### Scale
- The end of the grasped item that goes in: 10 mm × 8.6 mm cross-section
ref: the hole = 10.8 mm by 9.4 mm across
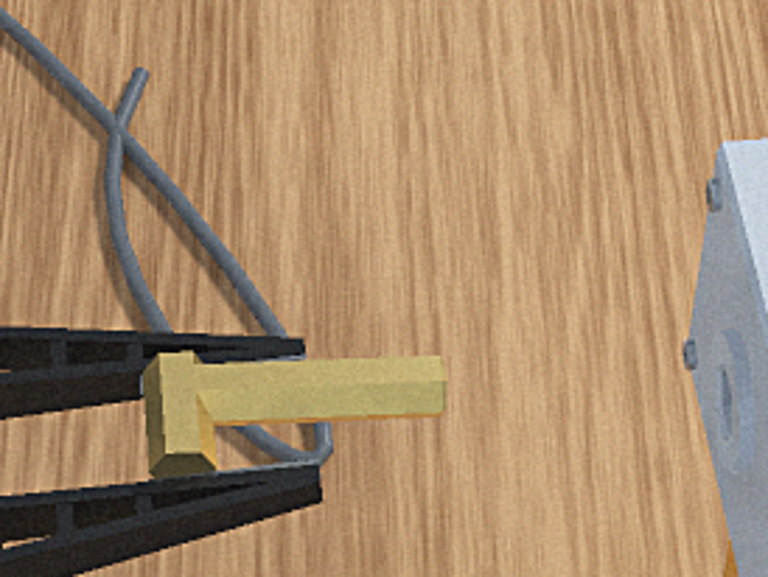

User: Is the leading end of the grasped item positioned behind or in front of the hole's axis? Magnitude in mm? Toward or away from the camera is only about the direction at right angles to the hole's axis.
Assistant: 8.6 mm behind
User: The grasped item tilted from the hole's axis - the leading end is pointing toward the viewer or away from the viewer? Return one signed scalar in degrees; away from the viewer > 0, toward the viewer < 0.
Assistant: 3
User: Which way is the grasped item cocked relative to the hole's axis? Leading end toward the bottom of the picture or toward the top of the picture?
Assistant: Down
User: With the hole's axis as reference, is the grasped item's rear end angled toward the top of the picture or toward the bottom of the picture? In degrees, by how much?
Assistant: 2° up
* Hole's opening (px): [723, 401]
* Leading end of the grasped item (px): [442, 386]
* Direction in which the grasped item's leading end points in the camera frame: [0.99, -0.04, 0.14]
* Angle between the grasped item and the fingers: 8°
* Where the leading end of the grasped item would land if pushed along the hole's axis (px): [709, 364]
